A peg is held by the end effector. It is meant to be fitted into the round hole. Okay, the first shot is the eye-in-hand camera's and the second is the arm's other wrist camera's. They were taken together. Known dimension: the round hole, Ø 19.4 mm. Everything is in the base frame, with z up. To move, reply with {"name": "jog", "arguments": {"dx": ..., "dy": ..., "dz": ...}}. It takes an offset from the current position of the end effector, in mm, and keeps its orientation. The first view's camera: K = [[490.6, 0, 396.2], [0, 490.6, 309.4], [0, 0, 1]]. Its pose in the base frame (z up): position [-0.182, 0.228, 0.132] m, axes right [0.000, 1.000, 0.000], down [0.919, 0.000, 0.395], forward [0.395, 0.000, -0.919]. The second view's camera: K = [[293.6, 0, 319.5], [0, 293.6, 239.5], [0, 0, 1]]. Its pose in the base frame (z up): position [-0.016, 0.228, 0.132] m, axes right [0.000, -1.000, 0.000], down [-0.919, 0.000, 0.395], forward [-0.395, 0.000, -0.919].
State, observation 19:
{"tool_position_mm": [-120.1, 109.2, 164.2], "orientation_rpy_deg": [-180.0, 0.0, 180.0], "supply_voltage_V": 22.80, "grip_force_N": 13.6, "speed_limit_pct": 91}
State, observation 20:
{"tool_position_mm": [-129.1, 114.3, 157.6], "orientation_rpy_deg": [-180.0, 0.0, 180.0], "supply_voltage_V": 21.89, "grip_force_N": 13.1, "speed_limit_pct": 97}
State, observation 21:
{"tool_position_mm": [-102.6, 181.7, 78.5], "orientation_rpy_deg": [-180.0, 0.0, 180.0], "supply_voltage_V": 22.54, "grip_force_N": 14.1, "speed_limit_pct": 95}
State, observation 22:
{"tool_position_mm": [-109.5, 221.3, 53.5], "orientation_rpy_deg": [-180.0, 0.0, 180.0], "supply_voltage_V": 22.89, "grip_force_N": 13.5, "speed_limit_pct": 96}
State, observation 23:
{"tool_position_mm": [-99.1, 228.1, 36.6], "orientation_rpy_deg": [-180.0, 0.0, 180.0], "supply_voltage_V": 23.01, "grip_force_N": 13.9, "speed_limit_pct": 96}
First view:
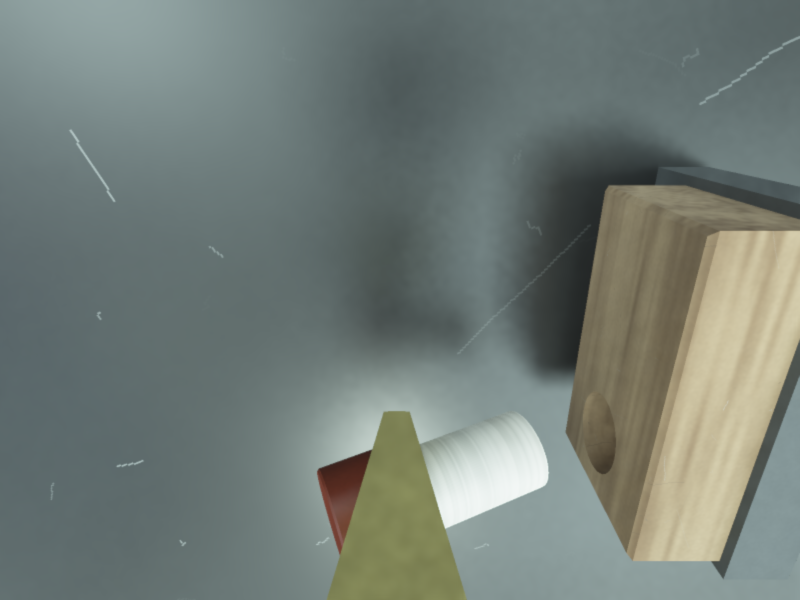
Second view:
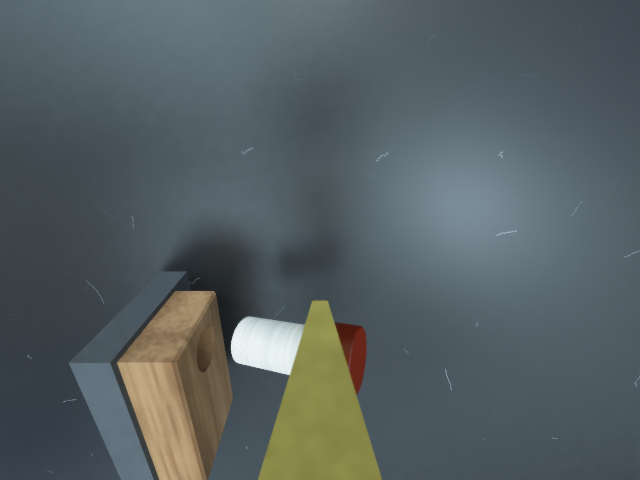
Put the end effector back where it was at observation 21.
{"name": "jog", "arguments": {"dx": -3.5, "dy": -46.4, "dz": 41.9}}
